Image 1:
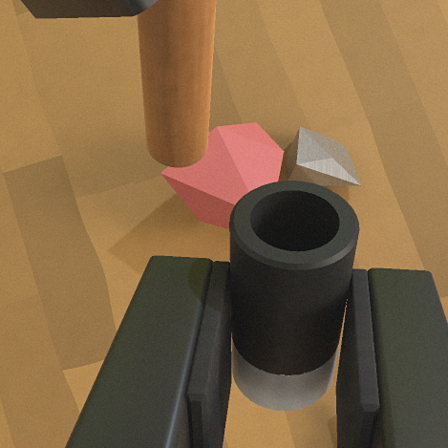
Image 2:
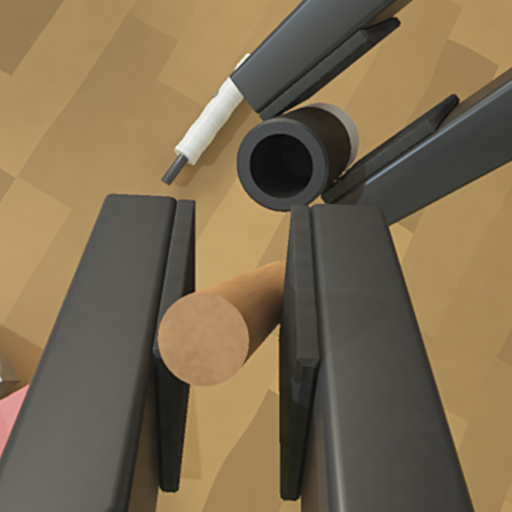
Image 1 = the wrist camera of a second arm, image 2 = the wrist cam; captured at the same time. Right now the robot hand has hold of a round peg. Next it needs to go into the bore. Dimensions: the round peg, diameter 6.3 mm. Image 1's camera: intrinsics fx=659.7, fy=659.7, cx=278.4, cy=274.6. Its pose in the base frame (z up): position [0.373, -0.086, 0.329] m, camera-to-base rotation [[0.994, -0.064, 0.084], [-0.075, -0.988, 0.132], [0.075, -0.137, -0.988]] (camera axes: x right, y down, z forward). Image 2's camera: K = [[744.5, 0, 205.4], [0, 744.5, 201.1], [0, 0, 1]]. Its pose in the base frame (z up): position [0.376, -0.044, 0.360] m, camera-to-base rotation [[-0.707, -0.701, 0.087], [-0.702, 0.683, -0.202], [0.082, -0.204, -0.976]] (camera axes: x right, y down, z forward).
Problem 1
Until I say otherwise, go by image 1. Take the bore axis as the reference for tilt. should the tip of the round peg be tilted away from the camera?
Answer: no

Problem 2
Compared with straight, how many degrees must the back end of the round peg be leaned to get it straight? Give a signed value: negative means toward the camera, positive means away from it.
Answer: +16°

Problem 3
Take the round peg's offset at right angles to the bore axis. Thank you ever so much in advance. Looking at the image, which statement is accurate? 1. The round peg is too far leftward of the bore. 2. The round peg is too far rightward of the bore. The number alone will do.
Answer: 1

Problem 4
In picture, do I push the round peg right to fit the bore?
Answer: Yes

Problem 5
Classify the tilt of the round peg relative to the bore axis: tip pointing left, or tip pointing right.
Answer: left

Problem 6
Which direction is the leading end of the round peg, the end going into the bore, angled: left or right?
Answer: left

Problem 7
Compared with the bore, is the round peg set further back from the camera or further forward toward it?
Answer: Further back

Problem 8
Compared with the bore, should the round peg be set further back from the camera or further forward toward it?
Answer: Further forward
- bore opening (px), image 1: (294, 219)
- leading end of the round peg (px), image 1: (177, 142)
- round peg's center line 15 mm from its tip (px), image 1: (176, 28)
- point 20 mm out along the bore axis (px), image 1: (311, 12)
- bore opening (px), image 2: (280, 166)
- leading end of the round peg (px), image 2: (281, 284)
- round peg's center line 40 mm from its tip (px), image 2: (226, 323)
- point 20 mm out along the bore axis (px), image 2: (231, 197)
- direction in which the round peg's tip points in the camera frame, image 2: [0.21, 0.03, 0.98]
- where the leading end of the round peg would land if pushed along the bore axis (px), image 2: (283, 282)
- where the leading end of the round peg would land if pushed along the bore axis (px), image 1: (177, 150)

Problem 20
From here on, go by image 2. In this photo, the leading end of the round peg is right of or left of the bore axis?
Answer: right

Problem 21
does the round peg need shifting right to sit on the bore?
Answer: no
